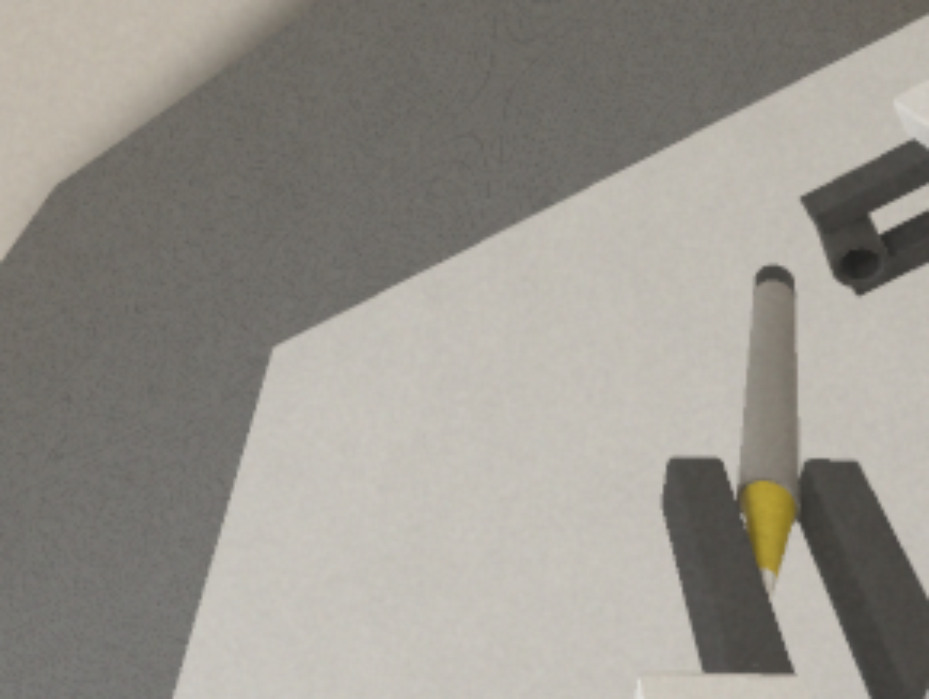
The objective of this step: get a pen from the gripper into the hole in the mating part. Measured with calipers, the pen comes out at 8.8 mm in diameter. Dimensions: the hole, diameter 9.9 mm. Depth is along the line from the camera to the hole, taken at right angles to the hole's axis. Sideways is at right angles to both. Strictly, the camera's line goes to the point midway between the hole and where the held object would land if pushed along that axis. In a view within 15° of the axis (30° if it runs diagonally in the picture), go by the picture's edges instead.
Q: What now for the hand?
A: Tilt the pen's back end 5 degrees to the right and 16 degrees further from the camera, pivoting on its leading end. Shift the pen 20.1 mm to the right and 23.5 mm further from the camera. Then guide it straight in.
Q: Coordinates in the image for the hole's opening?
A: (860, 266)
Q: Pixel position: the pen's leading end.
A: (774, 280)
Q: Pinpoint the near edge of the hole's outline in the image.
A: (856, 251)
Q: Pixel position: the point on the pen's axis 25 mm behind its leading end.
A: (773, 326)
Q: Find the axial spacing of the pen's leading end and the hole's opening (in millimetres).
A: 28.5 mm
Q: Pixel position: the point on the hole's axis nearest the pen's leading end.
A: (889, 338)
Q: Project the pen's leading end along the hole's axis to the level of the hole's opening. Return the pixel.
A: (757, 214)
